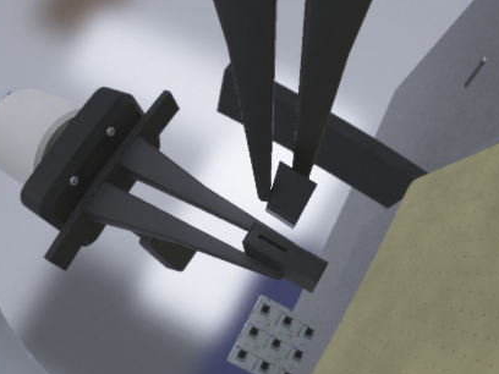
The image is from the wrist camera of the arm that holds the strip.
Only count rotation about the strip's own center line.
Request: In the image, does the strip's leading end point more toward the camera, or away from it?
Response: away
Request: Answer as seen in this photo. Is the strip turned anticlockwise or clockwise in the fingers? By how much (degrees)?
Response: 27° clockwise
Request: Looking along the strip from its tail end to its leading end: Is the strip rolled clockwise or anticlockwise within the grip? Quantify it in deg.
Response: 27° clockwise
